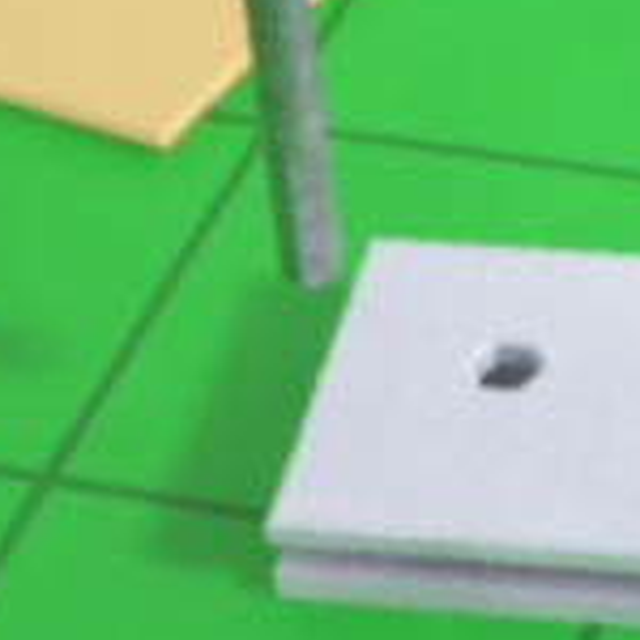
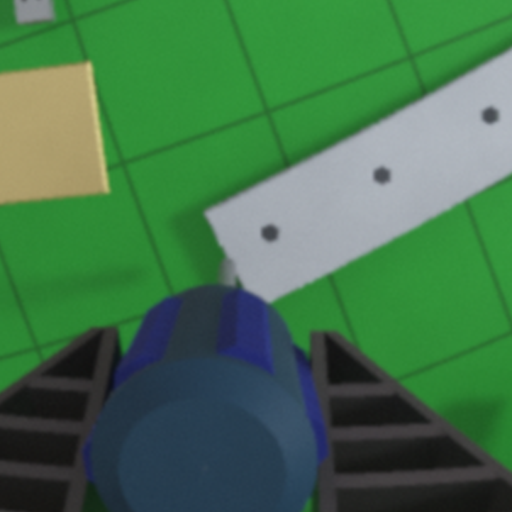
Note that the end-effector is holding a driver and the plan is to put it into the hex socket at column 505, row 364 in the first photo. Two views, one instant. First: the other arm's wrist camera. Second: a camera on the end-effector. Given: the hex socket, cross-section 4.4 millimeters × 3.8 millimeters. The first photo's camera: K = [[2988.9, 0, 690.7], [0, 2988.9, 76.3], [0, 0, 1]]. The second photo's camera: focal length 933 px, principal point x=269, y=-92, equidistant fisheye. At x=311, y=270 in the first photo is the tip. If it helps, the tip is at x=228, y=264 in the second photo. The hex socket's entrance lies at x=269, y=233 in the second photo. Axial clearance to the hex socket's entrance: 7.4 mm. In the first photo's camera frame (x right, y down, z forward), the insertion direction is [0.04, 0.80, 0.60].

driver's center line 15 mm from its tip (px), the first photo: x=284, y=64
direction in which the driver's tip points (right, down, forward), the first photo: [0.02, 0.80, 0.60]
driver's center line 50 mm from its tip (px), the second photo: x=222, y=312
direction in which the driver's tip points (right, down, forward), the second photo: [-0.02, 0.22, 0.98]
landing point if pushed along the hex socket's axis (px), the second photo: x=229, y=259
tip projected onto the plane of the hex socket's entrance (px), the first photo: x=326, y=365

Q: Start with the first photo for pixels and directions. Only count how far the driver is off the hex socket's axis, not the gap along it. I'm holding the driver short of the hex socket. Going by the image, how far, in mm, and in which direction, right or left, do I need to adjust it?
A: 10.5 mm, right

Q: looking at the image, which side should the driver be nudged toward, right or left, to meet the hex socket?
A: right

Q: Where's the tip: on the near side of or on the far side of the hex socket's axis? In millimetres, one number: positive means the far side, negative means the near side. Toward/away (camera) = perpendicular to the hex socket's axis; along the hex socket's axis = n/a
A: +2.2

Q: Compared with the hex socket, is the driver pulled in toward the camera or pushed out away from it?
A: Pushed out

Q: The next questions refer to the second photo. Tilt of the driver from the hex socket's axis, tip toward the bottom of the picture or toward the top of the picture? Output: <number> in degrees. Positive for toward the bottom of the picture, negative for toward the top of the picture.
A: +1

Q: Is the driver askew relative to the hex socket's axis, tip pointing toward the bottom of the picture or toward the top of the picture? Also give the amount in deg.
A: down, 1°
